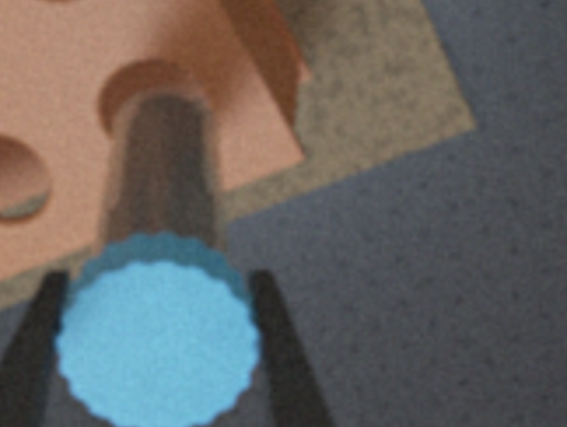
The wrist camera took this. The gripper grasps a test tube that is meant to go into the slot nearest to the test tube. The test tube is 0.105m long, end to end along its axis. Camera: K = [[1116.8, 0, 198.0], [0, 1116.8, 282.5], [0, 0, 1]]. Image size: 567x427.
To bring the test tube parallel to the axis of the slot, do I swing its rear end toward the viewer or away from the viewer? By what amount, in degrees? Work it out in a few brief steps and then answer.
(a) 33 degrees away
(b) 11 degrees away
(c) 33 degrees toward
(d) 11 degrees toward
If it were straight, the test tube would be seen about 31° from end-on
It's seen about 20° from end-on
Its rear end leans 31 - 20 = 11° toward the viewer, so its tip points away from the viewer
Answer: b
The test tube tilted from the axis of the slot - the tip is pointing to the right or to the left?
Left
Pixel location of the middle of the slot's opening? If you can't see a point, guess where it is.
(154, 112)
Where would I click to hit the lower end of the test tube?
(165, 135)
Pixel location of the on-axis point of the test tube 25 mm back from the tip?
(164, 172)
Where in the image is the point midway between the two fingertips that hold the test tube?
(159, 278)
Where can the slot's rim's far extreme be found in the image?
(140, 158)
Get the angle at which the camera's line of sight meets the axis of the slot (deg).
30
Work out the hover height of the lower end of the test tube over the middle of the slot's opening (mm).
10.8
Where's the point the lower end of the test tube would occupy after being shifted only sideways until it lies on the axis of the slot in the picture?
(147, 133)
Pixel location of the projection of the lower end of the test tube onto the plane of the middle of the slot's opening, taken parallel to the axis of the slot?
(171, 115)
